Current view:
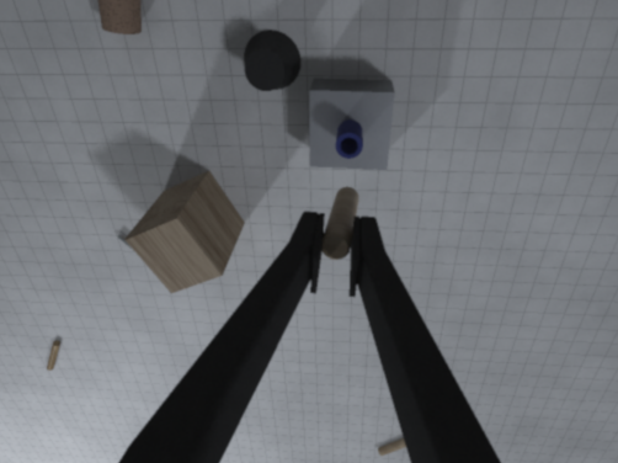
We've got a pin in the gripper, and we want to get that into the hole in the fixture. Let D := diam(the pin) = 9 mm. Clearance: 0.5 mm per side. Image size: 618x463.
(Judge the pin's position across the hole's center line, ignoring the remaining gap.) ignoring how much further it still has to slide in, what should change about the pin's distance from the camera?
make it farther
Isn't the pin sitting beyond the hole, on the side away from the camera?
No
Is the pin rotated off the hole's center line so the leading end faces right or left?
Right
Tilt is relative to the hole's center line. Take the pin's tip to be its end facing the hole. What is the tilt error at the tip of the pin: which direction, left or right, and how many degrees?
Right, 4°
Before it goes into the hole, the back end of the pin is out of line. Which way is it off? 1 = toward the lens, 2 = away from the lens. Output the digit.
1
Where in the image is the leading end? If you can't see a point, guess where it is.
[347, 197]
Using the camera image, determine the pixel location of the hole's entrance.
[349, 146]
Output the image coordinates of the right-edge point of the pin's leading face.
[357, 197]
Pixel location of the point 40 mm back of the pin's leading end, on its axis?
[335, 245]
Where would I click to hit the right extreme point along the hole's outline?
[357, 146]
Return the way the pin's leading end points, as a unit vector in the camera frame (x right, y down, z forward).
[0.14, -0.40, 0.91]
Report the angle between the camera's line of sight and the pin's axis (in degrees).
22 degrees
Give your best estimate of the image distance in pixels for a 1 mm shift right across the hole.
1.8
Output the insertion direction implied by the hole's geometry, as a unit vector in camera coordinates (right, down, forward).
[0.08, -0.53, 0.84]
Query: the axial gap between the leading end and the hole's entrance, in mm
82 mm
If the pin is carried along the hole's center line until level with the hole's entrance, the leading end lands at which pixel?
[351, 123]
